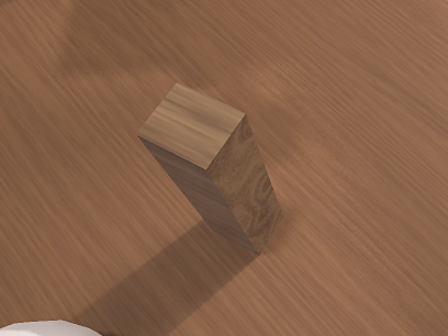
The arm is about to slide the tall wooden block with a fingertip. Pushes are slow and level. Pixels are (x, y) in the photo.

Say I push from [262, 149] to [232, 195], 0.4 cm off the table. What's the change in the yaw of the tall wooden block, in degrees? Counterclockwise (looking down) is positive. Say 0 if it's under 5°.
28
